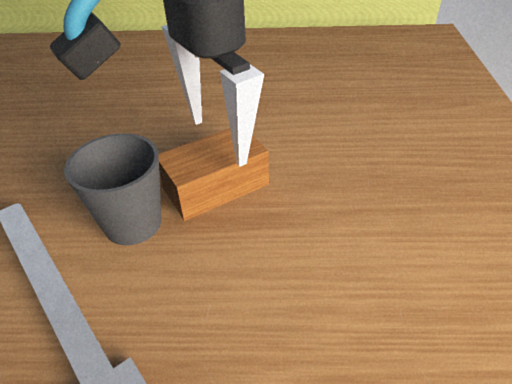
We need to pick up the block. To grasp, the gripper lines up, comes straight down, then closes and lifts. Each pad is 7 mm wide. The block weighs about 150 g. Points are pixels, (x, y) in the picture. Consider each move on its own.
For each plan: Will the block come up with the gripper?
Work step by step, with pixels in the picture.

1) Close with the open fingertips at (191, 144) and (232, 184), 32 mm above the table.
Way in: clear.
The fingers overlap it by 13 mm from their tips.
Width at the pads: 55 mm
Once gripped, the pads press on it about 5° from head-on.
Weight: about 150 g
Center of mass: (213, 170), 3 mm horizontally from the middle of where it's gripped
The pads can hold that.
Answer: Yes.

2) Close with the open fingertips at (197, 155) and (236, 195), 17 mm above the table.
Way in: clear.
The fingers overlap it by 29 mm from their tips.
Width at the pads: 55 mm
Once gripped, the pads press on it head-on.
Weight: about 150 g
Center of mass: (213, 170), 2 mm horizontally from the middle of where it's gripped
The pads can hold that.
Answer: Yes.

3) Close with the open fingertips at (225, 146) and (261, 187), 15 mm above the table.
Way in: clear.
The fingers overlap it by 30 mm from their tips.
Width at the pads: 54 mm
Once gripped, the pads press on it head-on.
Weight: about 150 g
Center of mass: (213, 170), 33 mm horizontally from the middle of where it's gripped
The pads can hold that.
Answer: Yes.

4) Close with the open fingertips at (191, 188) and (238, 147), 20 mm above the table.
Way in: a finger hits the block at (190, 169).
Answer: No.

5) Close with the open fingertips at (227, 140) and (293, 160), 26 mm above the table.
Way in: clear.
The fingers overlap it by 19 mm from their tips.
They meet a corner or a slope.
That's too steep for friction to hold.
Answer: No.
